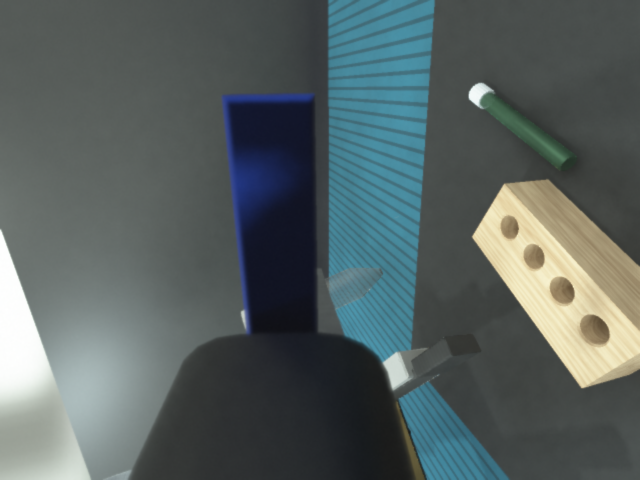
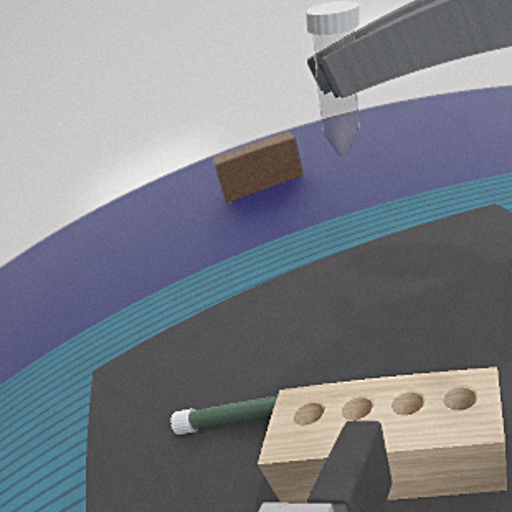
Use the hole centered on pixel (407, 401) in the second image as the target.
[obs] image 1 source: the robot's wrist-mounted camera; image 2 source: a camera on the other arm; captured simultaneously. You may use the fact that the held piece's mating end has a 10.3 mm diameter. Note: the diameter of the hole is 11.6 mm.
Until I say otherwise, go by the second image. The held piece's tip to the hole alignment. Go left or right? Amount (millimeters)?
4.0 mm right

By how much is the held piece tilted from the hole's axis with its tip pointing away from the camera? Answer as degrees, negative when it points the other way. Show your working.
If it were straight, the held piece would be seen about 76° from end-on
It's seen about 59° from end-on
Its back end leans 76 - 59 = 17° towards the camera, so its tip points away from the camera
Answer: +17

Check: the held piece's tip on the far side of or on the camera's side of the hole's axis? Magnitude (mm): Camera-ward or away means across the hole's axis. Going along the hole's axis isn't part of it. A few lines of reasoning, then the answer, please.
The second image: tip at x=343, y=155, hole at x=407, y=401
The first image: tip at x=381, y=271, hole at x=560, y=290
Let g be the gap along the axis, d the offset away from the second image's camera, and s the offset to the right in the second image
s ≈ -4.0 mm
In the second image it looks 76.1 mm out along the axis: 0.74 g + 0.67 d + 0.01 s = 76.1
In the first image it looks 46.8 mm out along the axis: 0.69 g - 0.56 d - 0.45 s = 46.8
Solving: g = 83.0 mm, d = 21.9 mm
Answer: 21.9 mm to the far side

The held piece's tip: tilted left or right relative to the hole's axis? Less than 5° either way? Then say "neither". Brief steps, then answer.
Tip at x=343, y=155
30 mm back along its center line: x=335, y=64
If it were straight, that would be at x=328, y=59
The difference has a component of 6.9 px right
At about 3.84 px/mm, that's 6.9 / 3.84 = 1.8 mm
Its back end leans asin(1.8 / 30) = 3° that way, so its tip points left
Answer: neither
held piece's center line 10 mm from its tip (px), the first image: x=354, y=283
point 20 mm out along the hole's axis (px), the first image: x=520, y=298
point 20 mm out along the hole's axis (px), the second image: x=397, y=357
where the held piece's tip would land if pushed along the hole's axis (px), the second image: x=387, y=366
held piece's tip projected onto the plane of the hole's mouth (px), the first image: x=575, y=241

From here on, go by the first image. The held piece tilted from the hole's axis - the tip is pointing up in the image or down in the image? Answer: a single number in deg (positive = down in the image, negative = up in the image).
-14

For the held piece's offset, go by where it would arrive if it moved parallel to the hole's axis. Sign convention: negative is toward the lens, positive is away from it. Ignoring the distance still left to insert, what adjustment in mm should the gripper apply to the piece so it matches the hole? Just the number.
13.5

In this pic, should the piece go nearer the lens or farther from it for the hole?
Farther
